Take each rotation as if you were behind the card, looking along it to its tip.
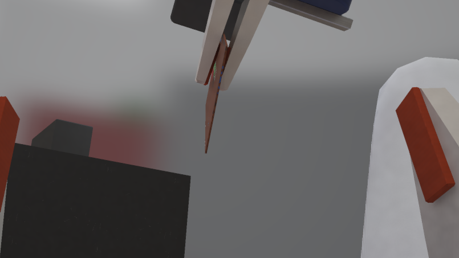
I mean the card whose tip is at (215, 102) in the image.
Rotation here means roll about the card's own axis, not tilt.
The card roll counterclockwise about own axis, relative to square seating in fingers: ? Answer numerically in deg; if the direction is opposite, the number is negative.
-9
